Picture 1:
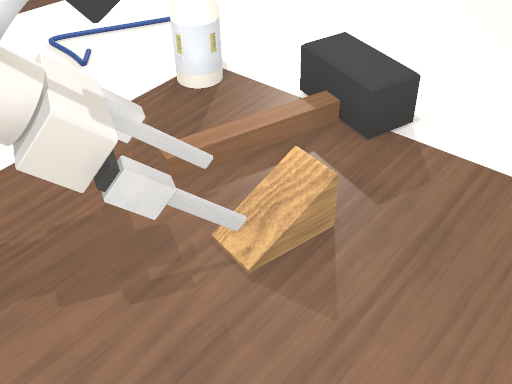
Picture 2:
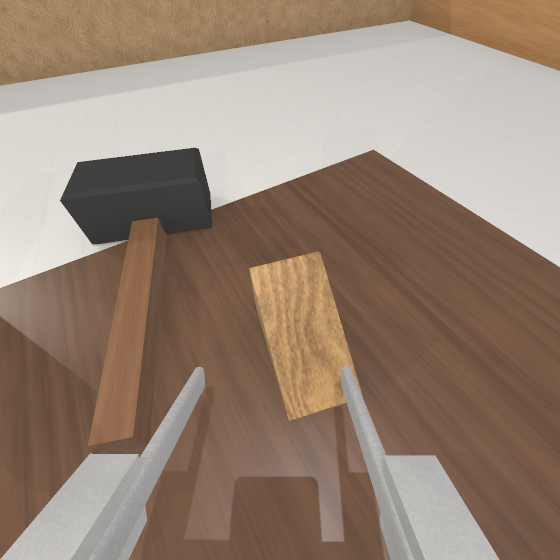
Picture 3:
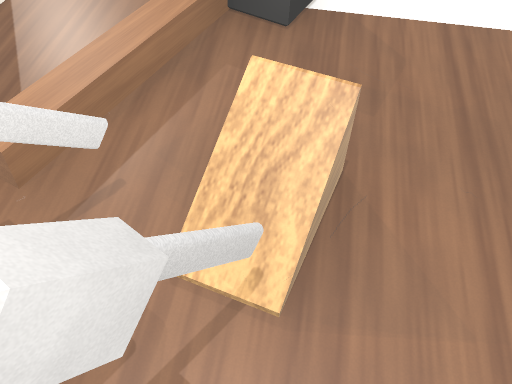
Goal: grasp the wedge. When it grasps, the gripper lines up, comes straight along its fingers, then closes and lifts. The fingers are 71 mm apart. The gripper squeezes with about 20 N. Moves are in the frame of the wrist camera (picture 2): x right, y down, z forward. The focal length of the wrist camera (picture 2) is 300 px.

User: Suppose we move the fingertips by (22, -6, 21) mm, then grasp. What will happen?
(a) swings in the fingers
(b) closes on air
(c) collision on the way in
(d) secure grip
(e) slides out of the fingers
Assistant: e
